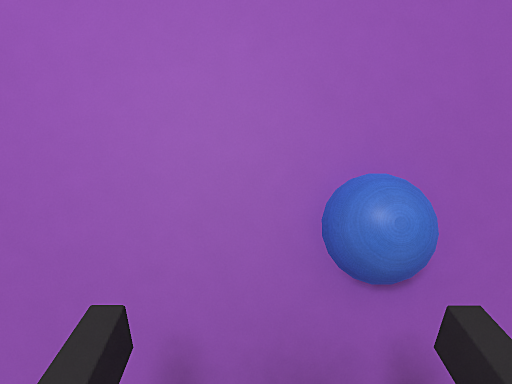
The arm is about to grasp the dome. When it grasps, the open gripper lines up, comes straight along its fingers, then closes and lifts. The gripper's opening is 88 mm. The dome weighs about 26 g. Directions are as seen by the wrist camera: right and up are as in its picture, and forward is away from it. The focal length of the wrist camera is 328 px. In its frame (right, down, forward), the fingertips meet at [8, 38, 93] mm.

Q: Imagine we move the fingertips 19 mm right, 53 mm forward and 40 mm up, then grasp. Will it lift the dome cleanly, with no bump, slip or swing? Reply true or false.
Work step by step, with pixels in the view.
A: Open fingertips: [217, 187] and [415, 188]
Their height above the table: 22 mm
Way in: a finger hits the dome at [421, 214].
Answer: false

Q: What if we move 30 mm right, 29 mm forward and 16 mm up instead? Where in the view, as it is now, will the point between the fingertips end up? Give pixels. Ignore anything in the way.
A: [358, 252]

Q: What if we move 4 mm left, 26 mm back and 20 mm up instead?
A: [280, 283]

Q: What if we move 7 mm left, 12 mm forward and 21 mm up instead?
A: [259, 247]

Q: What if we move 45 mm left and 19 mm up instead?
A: [126, 260]

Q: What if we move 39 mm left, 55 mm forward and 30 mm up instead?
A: [187, 209]
